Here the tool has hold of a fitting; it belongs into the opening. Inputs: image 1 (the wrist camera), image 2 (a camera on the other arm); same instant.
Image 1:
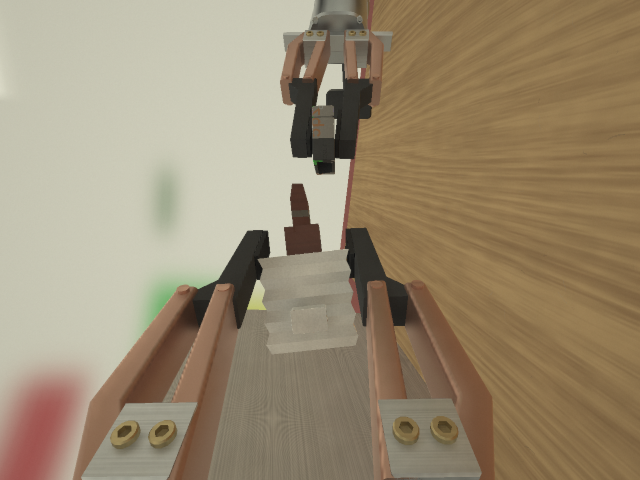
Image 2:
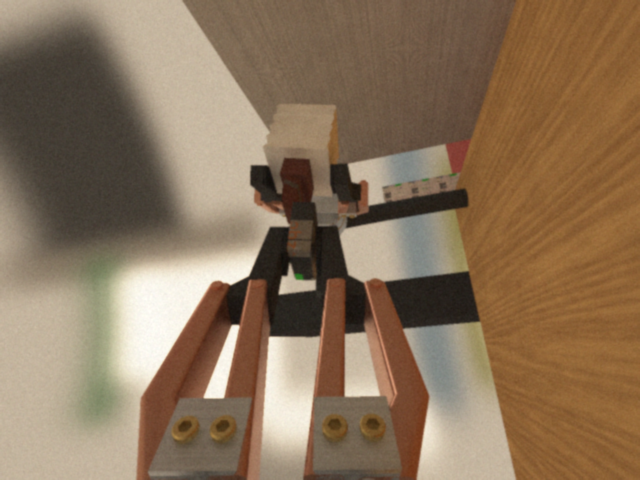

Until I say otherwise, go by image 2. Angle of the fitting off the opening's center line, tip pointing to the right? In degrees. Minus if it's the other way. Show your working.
Tip at (289, 216)
50 mm back along its center line: (303, 157)
If it were straight, that would be at (297, 157)
The difference has a component of 6.2 px to the right
At about 1.43 px/mm, that's 6.2 / 1.43 = 4.3 mm
Its rear end leans asin(4.3 / 50) = 5° that way, so its tip points to the left
So: -5
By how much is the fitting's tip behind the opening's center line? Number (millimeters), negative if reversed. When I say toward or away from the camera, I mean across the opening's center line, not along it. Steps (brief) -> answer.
Image 2: tip at (289, 216), opening at (307, 219)
Image 1: tip at (298, 186), opening at (324, 168)
Let g be the gap along the axis, d the offset away from image 2's camera, and s the offset to the right in image 2
s ≈ -10.5 mm
In image 2 it looks 1.2 mm out along the axis: 0.83 g - 0.56 d - 0.02 s = 1.2
In image 1 it looks 9.3 mm out along the axis: 0.97 g - 0.24 d - 0.05 s = 9.3
Solving: g = 13.6 mm, d = 18.4 mm
So: 18.4
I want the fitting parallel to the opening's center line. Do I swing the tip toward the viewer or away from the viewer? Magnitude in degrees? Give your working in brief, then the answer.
Tip at (289, 216)
50 mm back along its center line: (303, 157)
If it were straight, that would be at (297, 157)
The difference has a component of 0.9 px toward the viewer
At about 1.03 px/mm, that's 0.9 / 1.03 = 0.9 mm
Its rear end leans asin(0.9 / 50) = 1° that way, so its tip points away from the viewer
So: toward, 1 degree
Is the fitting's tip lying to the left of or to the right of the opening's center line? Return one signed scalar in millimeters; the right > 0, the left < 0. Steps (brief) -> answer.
Tip at (289, 216), opening at (307, 219)
Gap along the axis ≈ 13.5 mm
Pushed straight in, it lands at (286, 234)
Its miss has a component of 18.2 px to the left
Scale that way ≈ 1.73 px/mm
Offset = 18.2 / 1.73 = 10.5 mm
So: -10.5
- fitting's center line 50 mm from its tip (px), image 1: (308, 281)
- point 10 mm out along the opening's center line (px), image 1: (325, 185)
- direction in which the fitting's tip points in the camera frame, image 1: [-0.11, -0.99, 0.03]
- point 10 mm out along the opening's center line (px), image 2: (308, 205)
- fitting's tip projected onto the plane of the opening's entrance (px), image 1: (298, 161)
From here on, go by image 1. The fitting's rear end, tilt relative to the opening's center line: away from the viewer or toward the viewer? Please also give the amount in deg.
0 degrees
